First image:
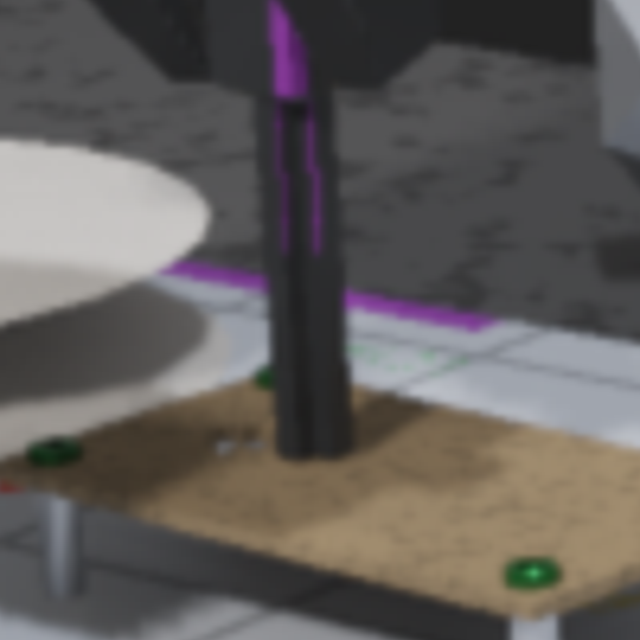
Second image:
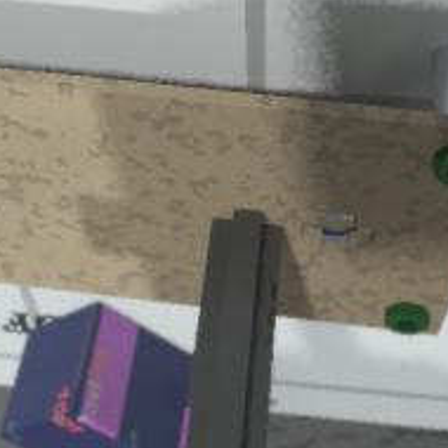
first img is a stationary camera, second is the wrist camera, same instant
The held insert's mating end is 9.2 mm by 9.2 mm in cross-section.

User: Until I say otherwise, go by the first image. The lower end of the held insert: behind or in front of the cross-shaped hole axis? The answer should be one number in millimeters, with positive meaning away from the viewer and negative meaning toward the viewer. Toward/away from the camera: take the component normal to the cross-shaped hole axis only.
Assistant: -8

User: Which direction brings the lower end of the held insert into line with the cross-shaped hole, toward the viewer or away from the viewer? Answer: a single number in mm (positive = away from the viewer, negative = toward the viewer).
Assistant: 8
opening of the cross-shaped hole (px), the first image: [241, 438]
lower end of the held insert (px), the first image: [316, 453]
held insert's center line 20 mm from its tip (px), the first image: [305, 286]
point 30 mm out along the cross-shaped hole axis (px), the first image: [224, 188]
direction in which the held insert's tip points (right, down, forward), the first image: [0.02, 0.94, 0.34]
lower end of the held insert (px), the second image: [247, 227]
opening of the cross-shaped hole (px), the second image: [337, 234]
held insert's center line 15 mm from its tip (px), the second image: [235, 334]
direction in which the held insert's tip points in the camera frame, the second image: [0.12, -0.69, 0.71]
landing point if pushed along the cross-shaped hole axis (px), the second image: [247, 226]
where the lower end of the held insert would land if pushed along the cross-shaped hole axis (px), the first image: [316, 454]
